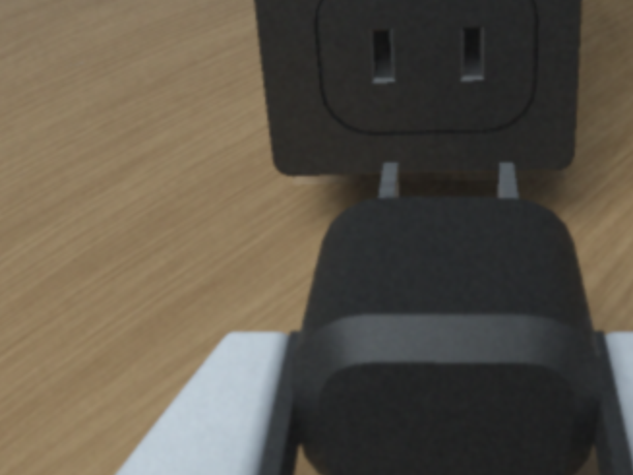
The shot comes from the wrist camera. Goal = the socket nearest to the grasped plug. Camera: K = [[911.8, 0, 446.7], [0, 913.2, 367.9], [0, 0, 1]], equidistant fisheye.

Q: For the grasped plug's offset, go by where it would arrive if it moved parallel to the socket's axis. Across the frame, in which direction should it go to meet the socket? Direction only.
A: left

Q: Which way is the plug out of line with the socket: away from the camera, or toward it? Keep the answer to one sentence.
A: It is out of line away from the camera.

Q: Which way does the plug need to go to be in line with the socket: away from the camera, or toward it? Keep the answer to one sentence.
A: It needs to go toward the camera.

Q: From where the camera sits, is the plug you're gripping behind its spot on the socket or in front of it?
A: Behind
